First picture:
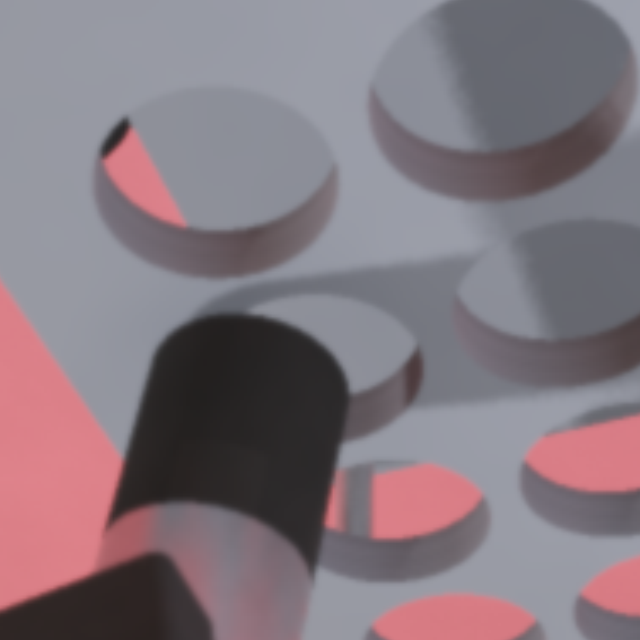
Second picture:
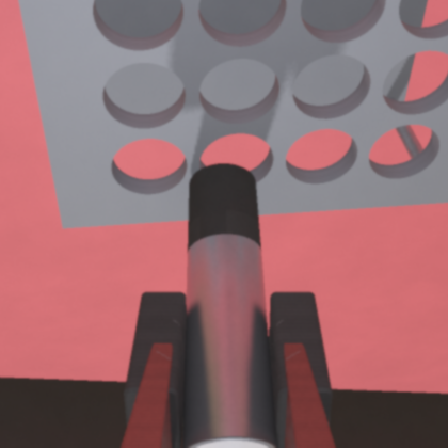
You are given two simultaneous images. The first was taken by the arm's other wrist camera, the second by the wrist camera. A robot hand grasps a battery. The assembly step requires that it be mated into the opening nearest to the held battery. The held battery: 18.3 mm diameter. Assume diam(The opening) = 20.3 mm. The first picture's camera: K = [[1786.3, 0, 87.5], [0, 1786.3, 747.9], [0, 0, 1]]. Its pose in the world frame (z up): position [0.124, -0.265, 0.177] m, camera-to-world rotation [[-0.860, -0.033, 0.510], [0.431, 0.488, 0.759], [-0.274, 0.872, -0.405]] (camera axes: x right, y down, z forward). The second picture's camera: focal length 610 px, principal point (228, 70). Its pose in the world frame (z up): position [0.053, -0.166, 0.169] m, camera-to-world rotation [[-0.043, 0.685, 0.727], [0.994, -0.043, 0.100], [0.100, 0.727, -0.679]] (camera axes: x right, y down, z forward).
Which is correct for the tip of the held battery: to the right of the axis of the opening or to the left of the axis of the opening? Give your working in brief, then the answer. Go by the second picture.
Leading end at (222, 183), opening at (236, 162)
Gap along the axis ≈ 3.4 mm
Pushed straight in, it lands at (221, 175)
Its miss has a component of 17.2 px to the left
Scale that way ≈ 3.65 px/mm
Offset = 17.2 / 3.65 = 4.7 mm
So: Left
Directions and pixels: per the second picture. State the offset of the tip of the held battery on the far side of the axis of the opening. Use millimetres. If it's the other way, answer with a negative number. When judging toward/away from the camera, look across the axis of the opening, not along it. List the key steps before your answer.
The second picture: leading end at (222, 183), opening at (236, 162)
The first picture: leading end at (249, 385), opening at (311, 374)
Let g be the gap along the axis, d the offset away from the second picture's camera, and s the offset to the right in the second picture
s ≈ -4.7 mm
In the second picture it looks 5.0 mm out along the axis: 0.69 g + 0.73 d + 0.01 s = 5.0
In the first picture it looks -5.6 mm across the axis (right is positive): -0.88 d + 0.47 s = -5.6
Solving: g = 3.2 mm, d = 3.9 mm
So: 3.9
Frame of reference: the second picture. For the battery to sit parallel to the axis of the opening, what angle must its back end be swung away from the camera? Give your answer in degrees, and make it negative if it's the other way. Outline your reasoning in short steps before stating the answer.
Leading end at (222, 183)
50 mm back along its center line: (228, 374)
If it were straight, that would be at (246, 358)
The difference has a component of 14.8 px further from the camera
At about 2.64 px/mm, that's 14.8 / 2.64 = 5.6 mm
Its back end leans asin(5.6 / 50) = 6° that way, so its leading end points nearer to the camera
So: -6
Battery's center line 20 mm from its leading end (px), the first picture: (208, 557)
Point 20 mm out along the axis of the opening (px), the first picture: (308, 548)
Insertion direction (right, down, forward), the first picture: [0.08, -0.86, 0.51]
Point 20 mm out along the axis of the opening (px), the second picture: (246, 218)
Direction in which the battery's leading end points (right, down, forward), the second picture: [-0.03, -0.66, 0.75]
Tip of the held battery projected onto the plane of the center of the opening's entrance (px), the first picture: (250, 356)
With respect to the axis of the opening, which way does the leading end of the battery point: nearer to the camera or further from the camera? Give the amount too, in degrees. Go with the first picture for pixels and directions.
Further, 1°
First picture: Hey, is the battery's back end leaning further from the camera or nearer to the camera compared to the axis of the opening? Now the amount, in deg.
Nearer, 1°
